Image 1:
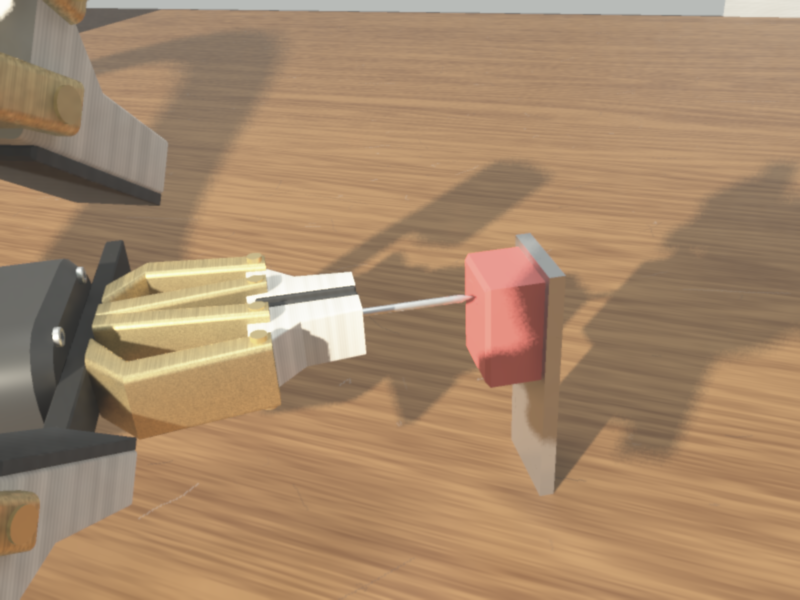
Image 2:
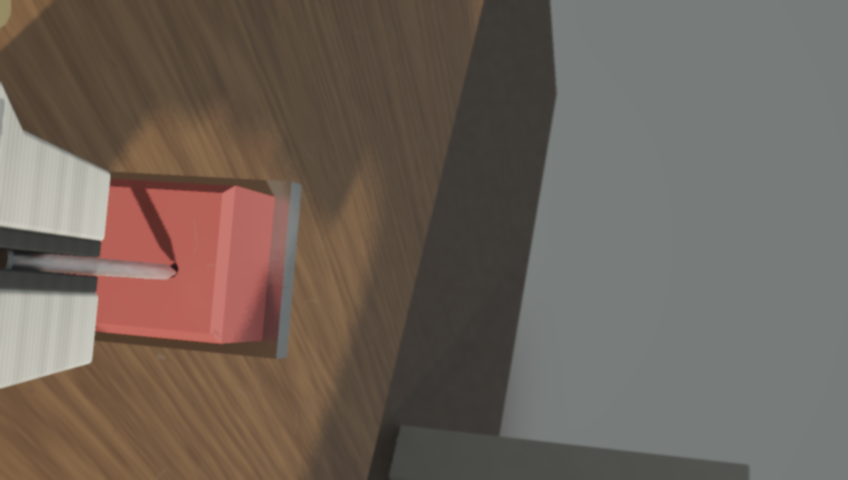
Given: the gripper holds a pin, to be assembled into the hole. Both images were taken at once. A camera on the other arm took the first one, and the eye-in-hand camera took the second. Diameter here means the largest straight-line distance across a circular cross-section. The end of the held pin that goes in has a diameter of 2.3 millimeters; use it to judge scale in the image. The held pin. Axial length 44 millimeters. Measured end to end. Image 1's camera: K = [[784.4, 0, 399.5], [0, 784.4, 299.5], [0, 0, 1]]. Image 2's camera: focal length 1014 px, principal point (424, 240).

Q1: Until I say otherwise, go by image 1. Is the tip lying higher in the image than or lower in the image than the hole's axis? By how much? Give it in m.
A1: 0.0011 m higher
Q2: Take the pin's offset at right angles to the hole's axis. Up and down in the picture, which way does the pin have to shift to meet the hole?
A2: Down
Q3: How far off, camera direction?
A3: 1.2 mm too close to the camera.
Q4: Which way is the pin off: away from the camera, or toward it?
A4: toward
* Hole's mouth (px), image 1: (476, 300)
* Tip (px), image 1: (472, 296)
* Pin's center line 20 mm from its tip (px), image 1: (405, 306)
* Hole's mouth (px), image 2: (170, 269)
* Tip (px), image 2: (175, 272)
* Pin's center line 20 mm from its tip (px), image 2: (104, 267)
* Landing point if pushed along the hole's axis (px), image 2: (179, 273)
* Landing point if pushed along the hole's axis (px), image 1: (476, 296)
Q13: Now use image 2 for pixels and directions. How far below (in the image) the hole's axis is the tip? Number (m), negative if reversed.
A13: 0.0004
